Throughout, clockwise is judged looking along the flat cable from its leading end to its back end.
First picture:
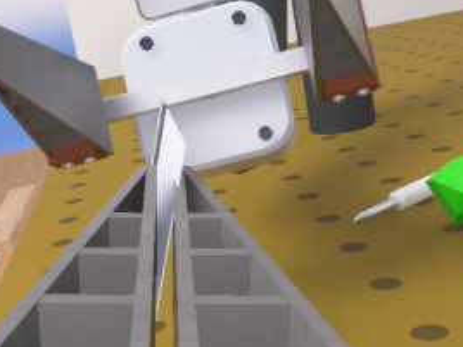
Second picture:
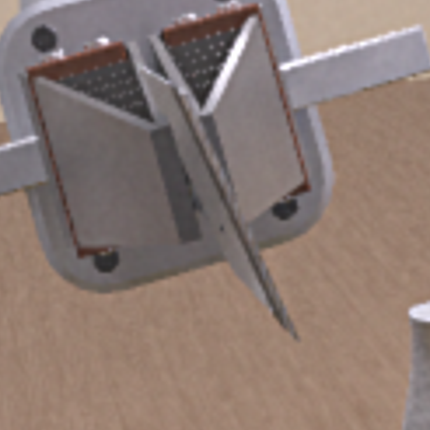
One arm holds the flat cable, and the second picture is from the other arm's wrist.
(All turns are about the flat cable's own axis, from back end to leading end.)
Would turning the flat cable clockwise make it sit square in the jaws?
Yes
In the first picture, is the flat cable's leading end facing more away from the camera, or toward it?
Away
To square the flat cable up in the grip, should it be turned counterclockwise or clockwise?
Clockwise
